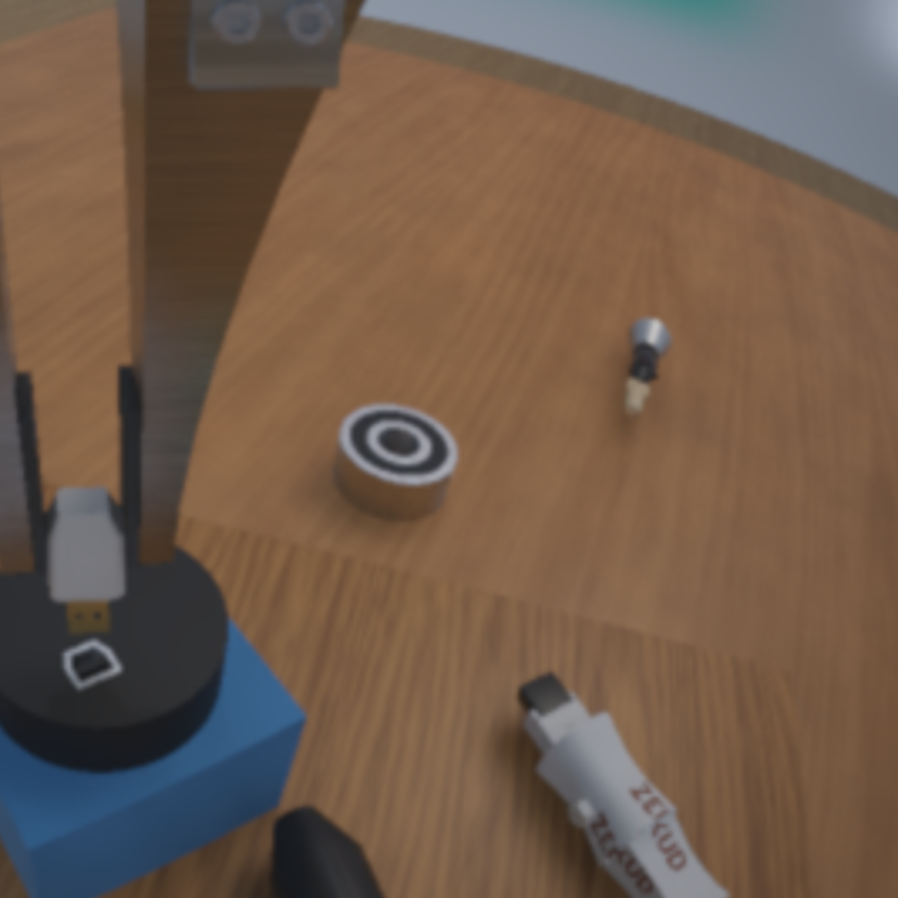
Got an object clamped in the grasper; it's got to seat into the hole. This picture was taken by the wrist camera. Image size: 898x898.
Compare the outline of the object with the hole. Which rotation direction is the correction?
Counterclockwise

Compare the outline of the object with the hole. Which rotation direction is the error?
Clockwise

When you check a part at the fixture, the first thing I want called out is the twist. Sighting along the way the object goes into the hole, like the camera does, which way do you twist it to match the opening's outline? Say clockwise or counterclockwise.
counterclockwise

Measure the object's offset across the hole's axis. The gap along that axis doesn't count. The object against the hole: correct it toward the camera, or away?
toward the camera

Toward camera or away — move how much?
2.8 mm toward the camera.
